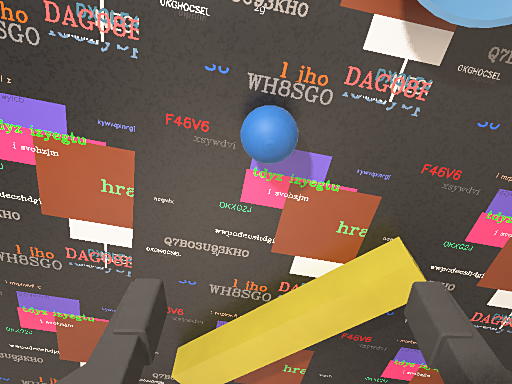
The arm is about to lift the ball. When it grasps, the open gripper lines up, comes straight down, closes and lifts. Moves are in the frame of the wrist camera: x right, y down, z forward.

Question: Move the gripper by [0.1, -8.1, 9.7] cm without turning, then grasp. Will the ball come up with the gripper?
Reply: No

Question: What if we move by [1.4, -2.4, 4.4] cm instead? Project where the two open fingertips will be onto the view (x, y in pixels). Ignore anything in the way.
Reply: [226, 206] and [396, 207]

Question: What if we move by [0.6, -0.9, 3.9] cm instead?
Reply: [205, 245] and [380, 247]
